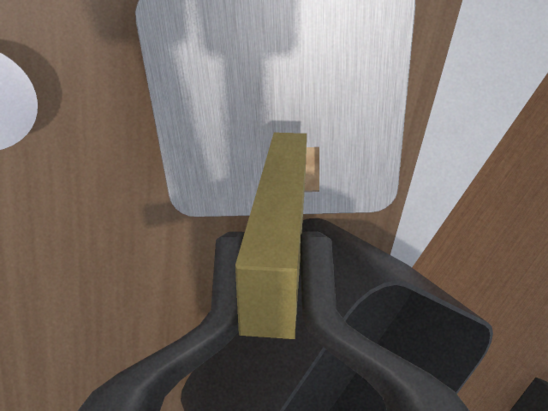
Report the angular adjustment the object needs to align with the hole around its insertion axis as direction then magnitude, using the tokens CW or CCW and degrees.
CCW 3

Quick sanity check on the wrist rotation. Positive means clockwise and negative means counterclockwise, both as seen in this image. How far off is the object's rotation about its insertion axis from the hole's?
3°

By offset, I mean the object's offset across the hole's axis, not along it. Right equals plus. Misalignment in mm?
-4.5 mm

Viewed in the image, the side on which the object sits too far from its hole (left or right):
Left

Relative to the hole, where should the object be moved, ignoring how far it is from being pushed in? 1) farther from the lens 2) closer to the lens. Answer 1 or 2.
1

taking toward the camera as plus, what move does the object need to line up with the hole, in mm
-14.1 mm

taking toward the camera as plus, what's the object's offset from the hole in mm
+14.1 mm

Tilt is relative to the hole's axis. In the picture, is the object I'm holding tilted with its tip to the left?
No
